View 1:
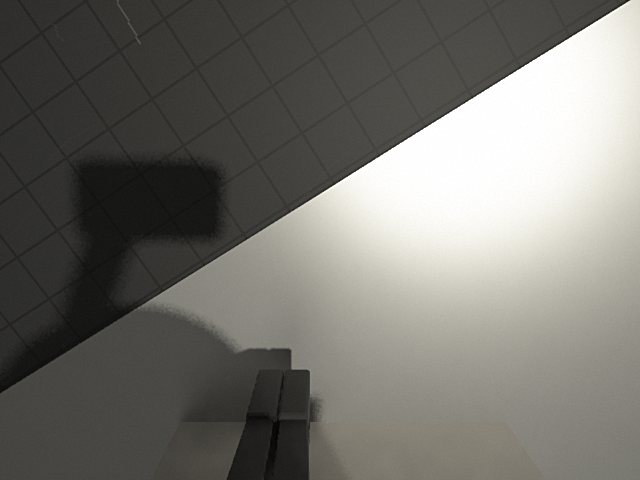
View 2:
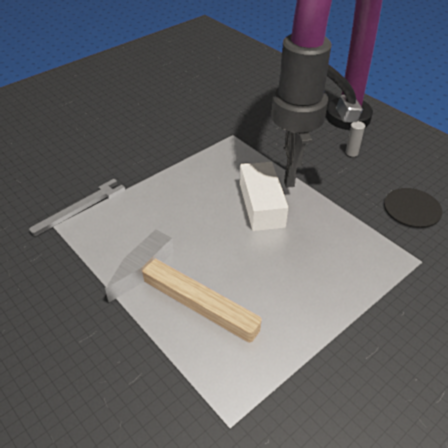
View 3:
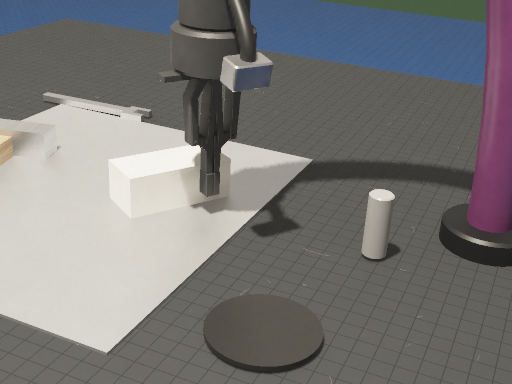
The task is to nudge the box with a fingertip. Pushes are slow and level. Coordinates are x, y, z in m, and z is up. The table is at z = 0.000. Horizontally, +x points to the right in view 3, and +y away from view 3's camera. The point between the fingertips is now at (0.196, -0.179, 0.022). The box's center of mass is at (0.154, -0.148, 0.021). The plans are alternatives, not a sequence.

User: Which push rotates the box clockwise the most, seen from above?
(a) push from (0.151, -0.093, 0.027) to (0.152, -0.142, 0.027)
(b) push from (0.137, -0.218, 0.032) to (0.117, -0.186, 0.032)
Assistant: (b)

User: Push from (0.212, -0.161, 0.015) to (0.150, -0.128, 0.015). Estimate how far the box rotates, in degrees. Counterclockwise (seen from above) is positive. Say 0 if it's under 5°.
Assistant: 38

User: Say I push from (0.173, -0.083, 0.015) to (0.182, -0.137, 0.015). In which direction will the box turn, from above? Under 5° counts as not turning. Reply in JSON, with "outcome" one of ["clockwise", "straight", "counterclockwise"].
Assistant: {"outcome": "clockwise"}

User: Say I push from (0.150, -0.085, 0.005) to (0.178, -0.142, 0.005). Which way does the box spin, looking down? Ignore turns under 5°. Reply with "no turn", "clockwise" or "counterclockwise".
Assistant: clockwise

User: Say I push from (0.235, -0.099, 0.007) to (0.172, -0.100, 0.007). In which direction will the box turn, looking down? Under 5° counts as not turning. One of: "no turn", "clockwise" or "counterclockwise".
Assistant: counterclockwise

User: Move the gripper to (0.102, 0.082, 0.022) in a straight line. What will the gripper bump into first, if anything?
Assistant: The box

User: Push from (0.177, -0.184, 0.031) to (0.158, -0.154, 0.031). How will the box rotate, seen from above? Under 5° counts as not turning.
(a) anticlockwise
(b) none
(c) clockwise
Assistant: b

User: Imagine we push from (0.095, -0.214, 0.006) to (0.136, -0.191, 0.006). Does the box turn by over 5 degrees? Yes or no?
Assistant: Yes

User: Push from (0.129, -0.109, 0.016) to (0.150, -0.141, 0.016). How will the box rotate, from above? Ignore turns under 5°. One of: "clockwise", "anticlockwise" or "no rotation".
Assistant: no rotation

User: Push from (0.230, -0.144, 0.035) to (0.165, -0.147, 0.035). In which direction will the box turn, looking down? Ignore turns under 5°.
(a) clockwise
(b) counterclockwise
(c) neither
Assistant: b

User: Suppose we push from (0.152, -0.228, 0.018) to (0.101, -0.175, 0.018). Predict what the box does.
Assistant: It slides, and turns clockwise by about 30° (seen from above).

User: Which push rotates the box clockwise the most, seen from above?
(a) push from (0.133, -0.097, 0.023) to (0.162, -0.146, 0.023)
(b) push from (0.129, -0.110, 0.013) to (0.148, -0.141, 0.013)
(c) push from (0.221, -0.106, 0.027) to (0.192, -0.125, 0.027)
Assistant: (a)

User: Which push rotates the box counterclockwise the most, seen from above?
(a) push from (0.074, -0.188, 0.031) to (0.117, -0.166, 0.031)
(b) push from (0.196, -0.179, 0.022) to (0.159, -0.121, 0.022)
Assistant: (b)
